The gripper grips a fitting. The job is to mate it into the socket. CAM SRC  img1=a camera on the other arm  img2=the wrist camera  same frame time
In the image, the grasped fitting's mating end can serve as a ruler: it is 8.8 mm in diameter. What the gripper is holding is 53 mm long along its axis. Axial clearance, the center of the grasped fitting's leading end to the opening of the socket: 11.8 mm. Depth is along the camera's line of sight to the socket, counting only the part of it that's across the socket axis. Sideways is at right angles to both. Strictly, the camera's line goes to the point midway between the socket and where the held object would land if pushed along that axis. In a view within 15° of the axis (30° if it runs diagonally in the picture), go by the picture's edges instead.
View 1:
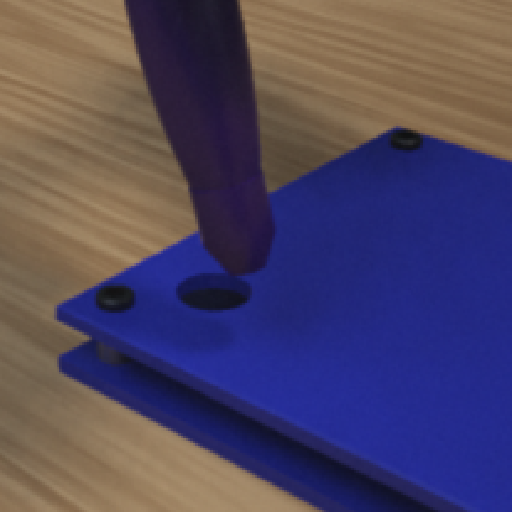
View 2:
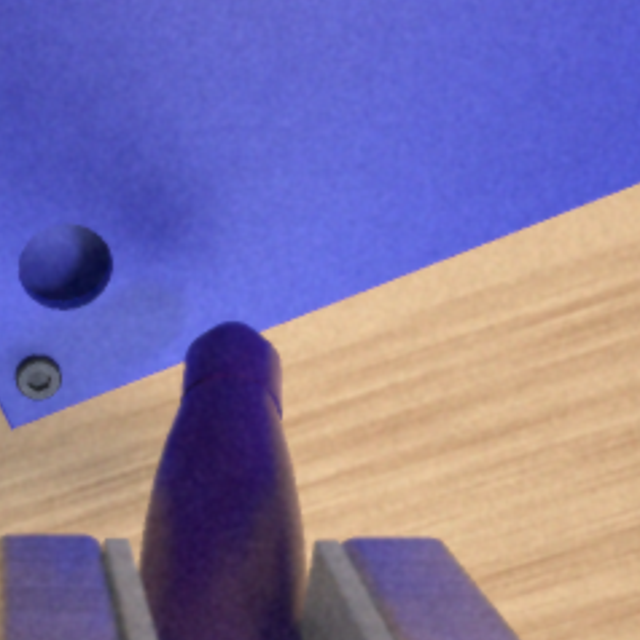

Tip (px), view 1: [246, 267]
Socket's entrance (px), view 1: [213, 291]
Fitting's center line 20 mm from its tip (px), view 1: [206, 104]
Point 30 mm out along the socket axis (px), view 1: [216, 74]
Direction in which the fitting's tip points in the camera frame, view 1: [0.26, 0.90, 0.36]
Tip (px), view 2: [233, 341]
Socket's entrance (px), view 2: [65, 267]
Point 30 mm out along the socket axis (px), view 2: [108, 415]
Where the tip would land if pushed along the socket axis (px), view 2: [205, 290]
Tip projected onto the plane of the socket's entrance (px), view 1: [244, 352]
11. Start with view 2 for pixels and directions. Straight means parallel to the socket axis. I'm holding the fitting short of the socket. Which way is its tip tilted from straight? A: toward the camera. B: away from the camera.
A
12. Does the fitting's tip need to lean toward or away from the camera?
It needs to lean away from the camera.
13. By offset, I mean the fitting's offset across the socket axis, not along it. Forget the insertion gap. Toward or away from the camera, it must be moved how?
Toward the camera
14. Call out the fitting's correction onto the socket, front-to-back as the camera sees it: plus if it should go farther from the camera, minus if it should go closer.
-8.6 mm
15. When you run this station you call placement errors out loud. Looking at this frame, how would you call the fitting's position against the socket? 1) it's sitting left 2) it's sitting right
2
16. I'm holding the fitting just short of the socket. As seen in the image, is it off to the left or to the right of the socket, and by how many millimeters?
To the right, 12.5 mm
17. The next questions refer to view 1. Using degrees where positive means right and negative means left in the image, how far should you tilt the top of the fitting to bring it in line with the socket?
14°
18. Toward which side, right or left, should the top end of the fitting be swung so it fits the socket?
right
